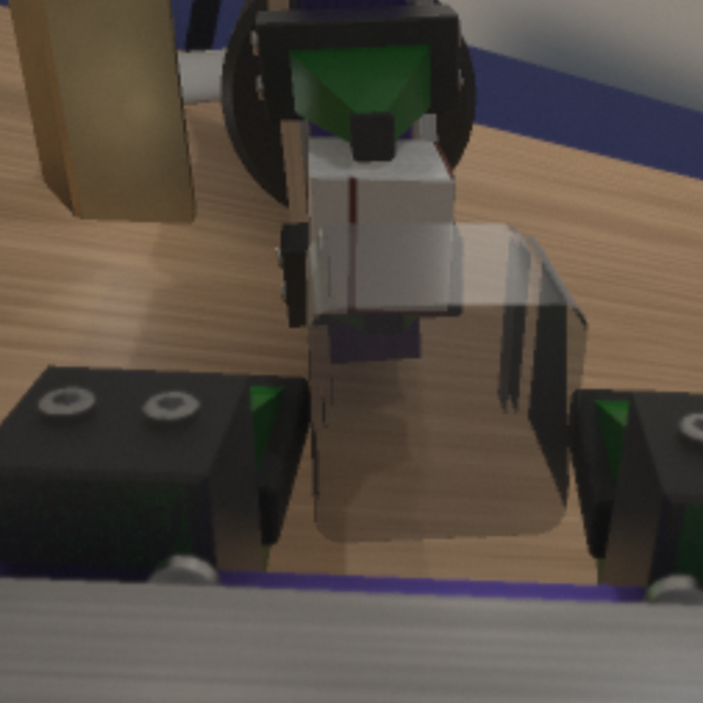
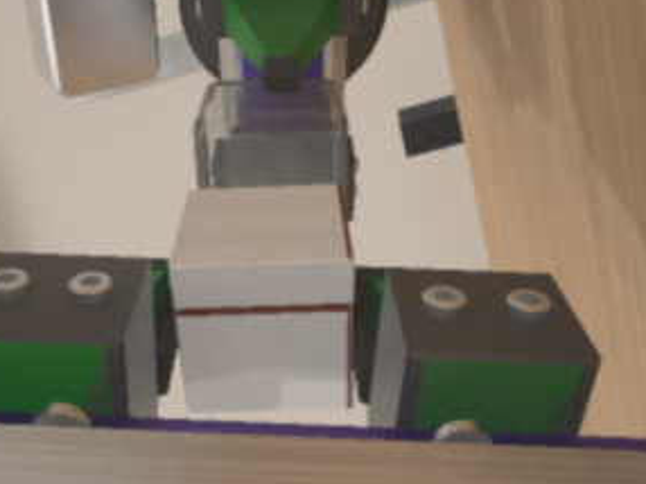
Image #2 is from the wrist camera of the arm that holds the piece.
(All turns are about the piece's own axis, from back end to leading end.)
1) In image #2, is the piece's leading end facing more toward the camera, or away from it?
Away

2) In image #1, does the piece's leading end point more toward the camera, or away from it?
Toward

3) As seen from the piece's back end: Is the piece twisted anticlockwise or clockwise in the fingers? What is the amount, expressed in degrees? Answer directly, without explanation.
4.8° anticlockwise

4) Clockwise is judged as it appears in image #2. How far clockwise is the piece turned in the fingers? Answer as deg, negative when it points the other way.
-4.8
